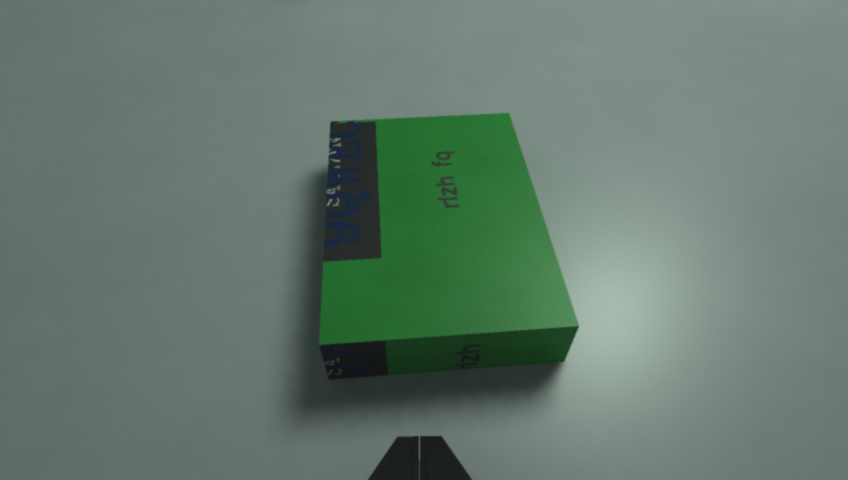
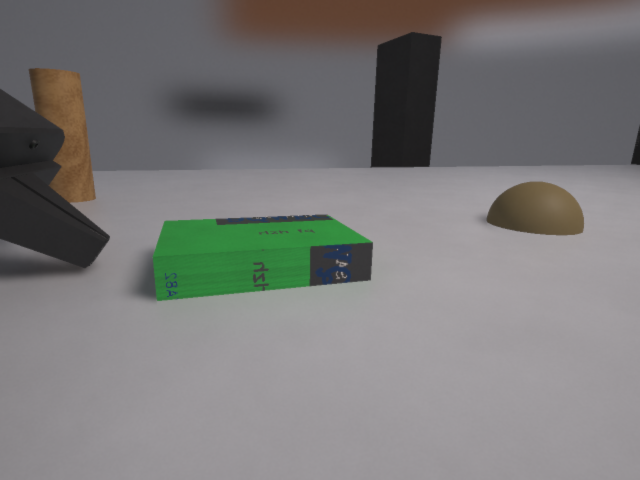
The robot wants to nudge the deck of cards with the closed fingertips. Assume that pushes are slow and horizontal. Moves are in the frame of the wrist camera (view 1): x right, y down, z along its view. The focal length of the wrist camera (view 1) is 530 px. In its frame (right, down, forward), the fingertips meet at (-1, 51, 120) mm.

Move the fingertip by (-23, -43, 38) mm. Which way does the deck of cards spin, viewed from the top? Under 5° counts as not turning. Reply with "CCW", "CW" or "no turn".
CW

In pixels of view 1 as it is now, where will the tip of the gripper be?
(342, 265)
